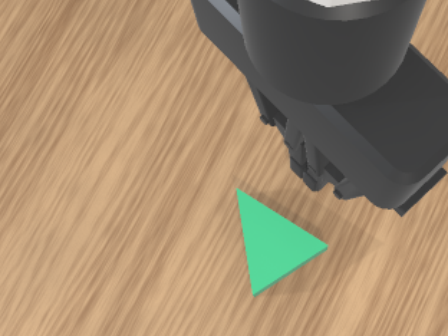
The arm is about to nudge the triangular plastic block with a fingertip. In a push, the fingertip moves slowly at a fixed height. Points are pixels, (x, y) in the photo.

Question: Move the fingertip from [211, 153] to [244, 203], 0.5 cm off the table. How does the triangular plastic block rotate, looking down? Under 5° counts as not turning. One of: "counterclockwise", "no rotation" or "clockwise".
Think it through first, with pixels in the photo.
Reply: In the photo, it goes mostly down.
The center of mass is at [272, 244].
The push's line passes through the center of mass.
Pushing down, through the center of mass, slides it with almost no turn.
Answer: no rotation
